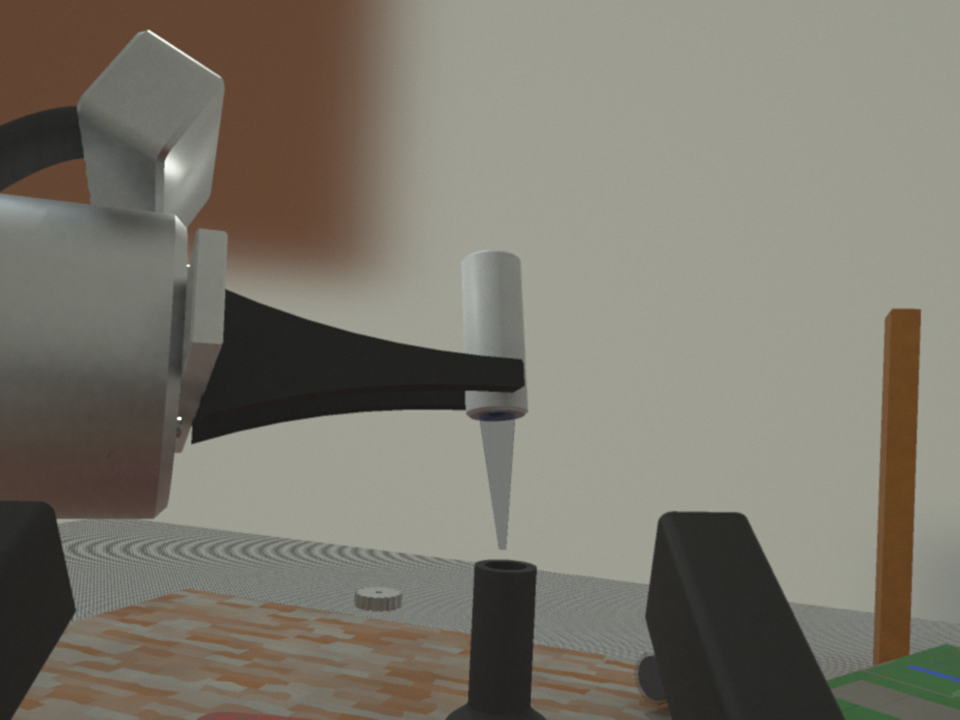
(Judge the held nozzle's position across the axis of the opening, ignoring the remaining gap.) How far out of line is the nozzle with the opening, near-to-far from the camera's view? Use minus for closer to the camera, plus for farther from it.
-6 mm

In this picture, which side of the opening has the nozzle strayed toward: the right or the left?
It has strayed toward the left.

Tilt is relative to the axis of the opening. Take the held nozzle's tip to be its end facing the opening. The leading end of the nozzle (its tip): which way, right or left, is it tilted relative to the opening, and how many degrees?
Right, 5°

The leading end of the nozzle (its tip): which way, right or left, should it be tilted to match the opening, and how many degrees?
Left, 5°

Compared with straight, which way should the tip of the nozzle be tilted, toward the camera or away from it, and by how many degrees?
Away from the camera, 14°
